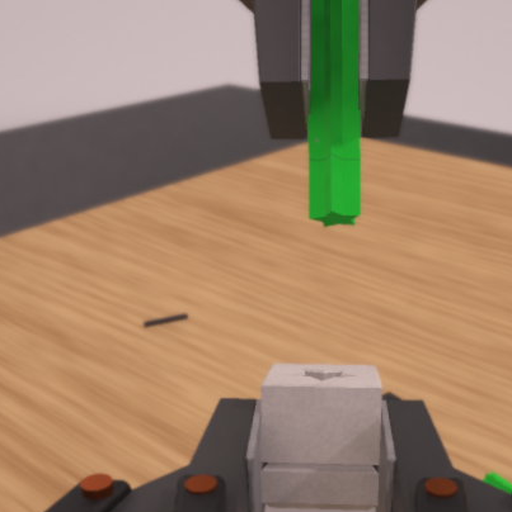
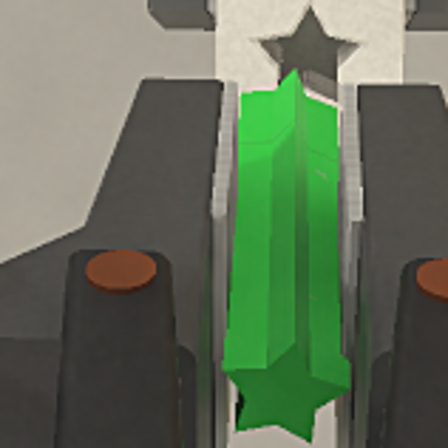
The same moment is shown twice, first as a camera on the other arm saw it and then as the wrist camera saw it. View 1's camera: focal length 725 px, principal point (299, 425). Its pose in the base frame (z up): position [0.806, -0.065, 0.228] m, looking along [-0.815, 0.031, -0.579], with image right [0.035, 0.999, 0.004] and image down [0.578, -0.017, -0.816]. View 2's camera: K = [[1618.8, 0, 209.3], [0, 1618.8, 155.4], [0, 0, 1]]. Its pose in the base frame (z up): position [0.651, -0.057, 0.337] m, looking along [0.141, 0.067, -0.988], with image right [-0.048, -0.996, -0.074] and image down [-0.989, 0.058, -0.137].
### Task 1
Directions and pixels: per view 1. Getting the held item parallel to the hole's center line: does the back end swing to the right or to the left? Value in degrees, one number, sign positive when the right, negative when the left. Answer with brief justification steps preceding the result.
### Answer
Tip at (335, 219)
30 mm back along its center line: (335, 58)
If it were straight, that would be at (339, 38)
The difference has a component of 3.8 px to the left
At about 5.65 px/mm, that's 3.8 / 5.65 = 0.7 mm
Its back end leans asin(0.7 / 30) = 1° that way, so its tip points to the right
Final answer: 1

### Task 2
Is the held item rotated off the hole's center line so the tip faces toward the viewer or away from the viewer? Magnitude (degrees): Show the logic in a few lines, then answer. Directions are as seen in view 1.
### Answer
If it were straight, the held item would be seen about 92° from end-on
It's seen about 108° from end-on
Its back end leans 108 - 92 = 16° away from the viewer, so its tip points toward the viewer
Final answer: 16° toward

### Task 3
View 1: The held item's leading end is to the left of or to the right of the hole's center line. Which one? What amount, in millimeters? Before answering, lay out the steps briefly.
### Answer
Tip at (335, 219), hole at (322, 373)
Gap along the axis ≈ 28.4 mm
Pushed straight in, it lands at (332, 373)
Its miss has a component of 10.0 px to the right
Scale that way ≈ 5.24 px/mm
Offset = 10.0 / 5.24 = 1.9 mm
Final answer: 1.9 mm right

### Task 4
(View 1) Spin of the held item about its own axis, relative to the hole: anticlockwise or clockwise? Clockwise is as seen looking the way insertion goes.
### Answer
clockwise
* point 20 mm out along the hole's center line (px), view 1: (324, 266)
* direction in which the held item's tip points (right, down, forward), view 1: [0.00, 1.00, -0.04]
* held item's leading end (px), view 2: (286, 113)
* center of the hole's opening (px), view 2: (308, 60)
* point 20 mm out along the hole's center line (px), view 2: (306, 93)
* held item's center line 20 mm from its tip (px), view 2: (284, 222)
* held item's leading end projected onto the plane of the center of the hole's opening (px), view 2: (292, 63)

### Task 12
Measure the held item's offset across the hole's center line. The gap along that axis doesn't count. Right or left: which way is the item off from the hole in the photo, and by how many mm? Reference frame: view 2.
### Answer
Left, 1.9 mm
